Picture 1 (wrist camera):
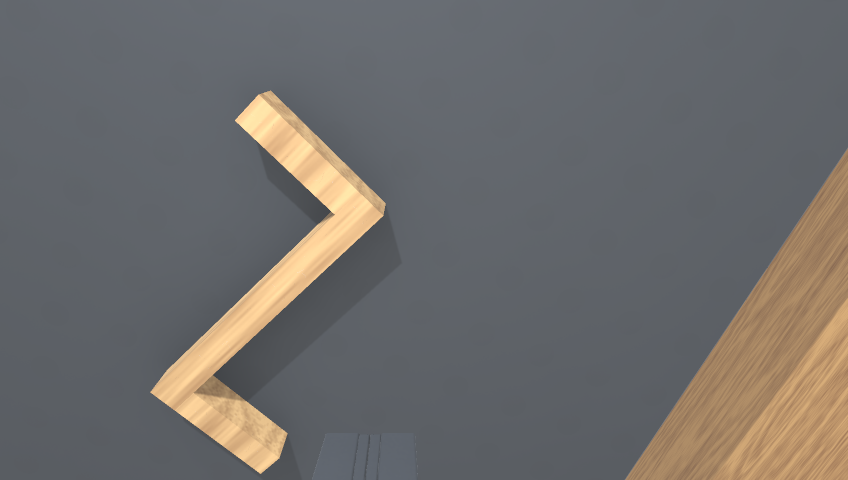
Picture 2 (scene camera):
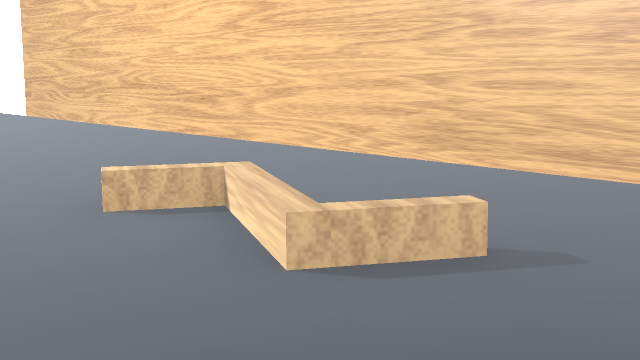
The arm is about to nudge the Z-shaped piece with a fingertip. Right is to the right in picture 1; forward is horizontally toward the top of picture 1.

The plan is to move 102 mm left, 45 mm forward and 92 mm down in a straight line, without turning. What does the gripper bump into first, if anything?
Nothing
